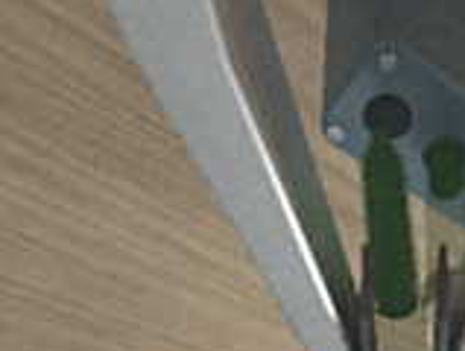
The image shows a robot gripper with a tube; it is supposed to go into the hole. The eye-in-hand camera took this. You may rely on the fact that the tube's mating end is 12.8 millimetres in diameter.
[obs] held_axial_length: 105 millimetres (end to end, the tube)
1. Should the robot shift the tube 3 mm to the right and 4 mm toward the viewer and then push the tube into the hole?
No. That move goes the wrong way. Tilt the tube's back end 5° to the left, pivoting on its leading end. Shift the tube 3 mm to the right and 4 mm away from the viewer. Then slide it straight in.
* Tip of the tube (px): (378, 133)
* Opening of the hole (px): (387, 117)
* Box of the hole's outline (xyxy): [361, 93, 413, 140]
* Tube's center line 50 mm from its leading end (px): (394, 280)
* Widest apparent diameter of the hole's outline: 51 px
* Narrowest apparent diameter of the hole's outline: 47 px
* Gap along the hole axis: 11 mm
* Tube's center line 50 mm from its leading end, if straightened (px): (376, 280)
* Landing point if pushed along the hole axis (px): (378, 105)
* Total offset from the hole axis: 5 mm
